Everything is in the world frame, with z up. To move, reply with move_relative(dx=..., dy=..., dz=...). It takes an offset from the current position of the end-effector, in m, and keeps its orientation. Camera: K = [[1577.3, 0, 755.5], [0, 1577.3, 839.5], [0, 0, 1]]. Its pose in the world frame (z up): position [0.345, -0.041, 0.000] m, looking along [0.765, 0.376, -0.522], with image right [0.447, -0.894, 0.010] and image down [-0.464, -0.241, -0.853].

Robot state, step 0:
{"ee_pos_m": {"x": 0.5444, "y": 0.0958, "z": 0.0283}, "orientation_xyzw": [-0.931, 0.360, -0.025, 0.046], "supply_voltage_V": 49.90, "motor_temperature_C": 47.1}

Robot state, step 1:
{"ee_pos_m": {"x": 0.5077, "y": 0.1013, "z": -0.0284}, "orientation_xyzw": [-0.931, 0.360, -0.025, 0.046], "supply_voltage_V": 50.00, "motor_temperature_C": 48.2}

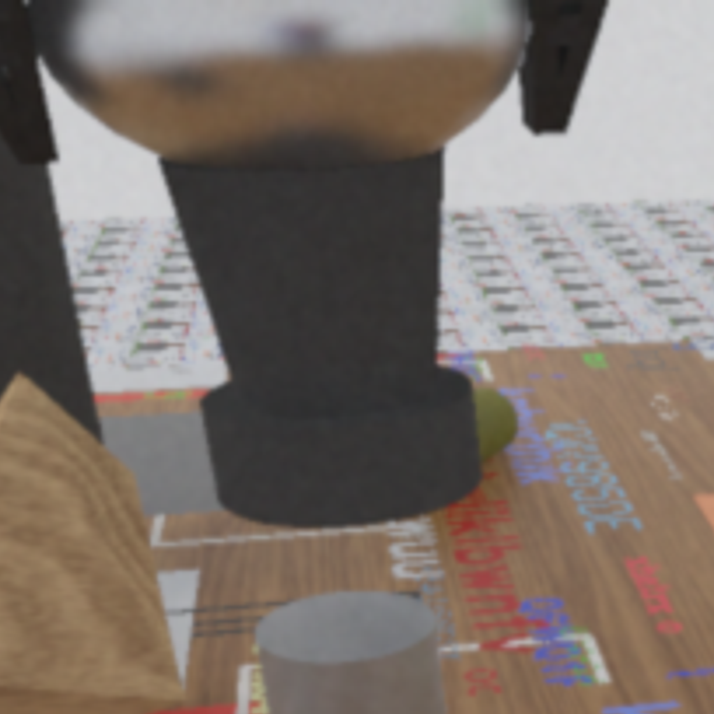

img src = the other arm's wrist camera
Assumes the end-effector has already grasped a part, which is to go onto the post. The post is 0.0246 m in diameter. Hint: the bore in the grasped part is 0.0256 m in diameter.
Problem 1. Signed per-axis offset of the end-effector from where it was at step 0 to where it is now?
{"x": -0.0367, "y": 0.0055, "z": -0.0567}
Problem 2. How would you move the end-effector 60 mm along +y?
move_relative(dx=0.0000, dy=0.0600, dz=0.0000)
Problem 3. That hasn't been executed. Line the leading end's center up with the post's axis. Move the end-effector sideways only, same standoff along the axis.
move_relative(dx=-0.0070, dy=-0.0019, dz=0.0000)
